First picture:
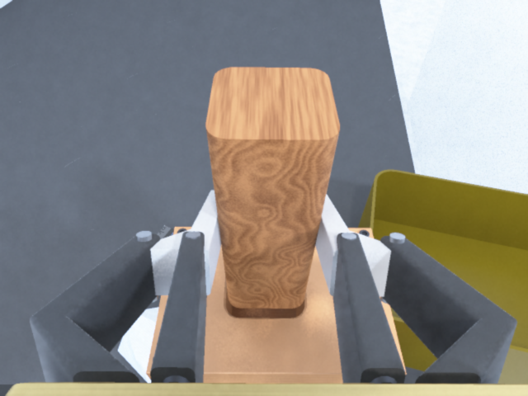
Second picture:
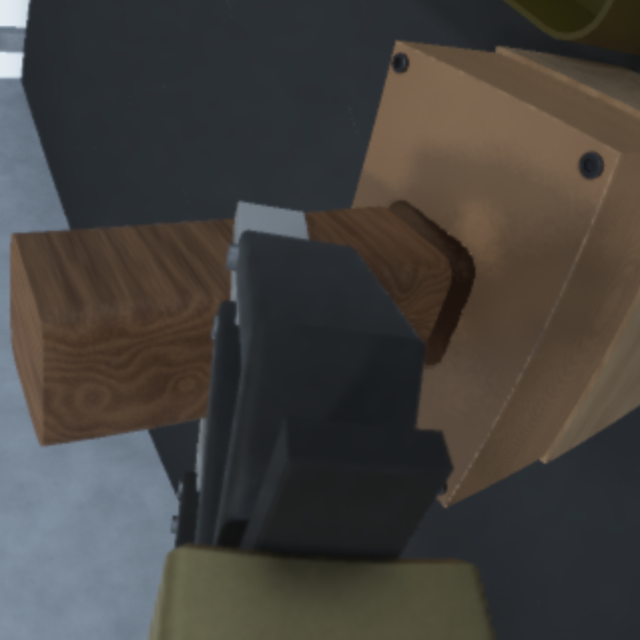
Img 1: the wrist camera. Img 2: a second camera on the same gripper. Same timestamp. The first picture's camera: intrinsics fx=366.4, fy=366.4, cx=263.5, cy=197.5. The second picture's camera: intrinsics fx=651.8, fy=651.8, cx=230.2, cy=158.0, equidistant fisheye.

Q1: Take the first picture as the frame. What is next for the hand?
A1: It's lined up and straight, so guide it straight in.

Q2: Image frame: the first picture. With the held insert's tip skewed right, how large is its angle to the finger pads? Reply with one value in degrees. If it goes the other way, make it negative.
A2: 0
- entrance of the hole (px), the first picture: (265, 280)
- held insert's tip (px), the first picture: (266, 273)
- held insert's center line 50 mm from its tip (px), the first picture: (268, 212)
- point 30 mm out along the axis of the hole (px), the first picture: (266, 249)
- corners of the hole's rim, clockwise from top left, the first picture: (229, 248), (300, 248), (306, 317), (224, 317)
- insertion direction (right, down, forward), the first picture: [-0.01, 0.66, 0.75]
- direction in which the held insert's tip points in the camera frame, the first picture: [-0.01, 0.66, 0.75]
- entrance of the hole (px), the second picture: (411, 283)
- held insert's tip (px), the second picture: (394, 285)
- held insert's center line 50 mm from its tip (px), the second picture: (243, 311)
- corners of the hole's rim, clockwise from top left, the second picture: (389, 191), (480, 261), (431, 376), (355, 299)
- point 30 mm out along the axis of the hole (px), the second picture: (330, 298)
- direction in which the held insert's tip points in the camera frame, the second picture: [0.89, -0.03, 0.46]
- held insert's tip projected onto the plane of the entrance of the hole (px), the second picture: (411, 282)
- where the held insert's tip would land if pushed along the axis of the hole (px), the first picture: (265, 280)
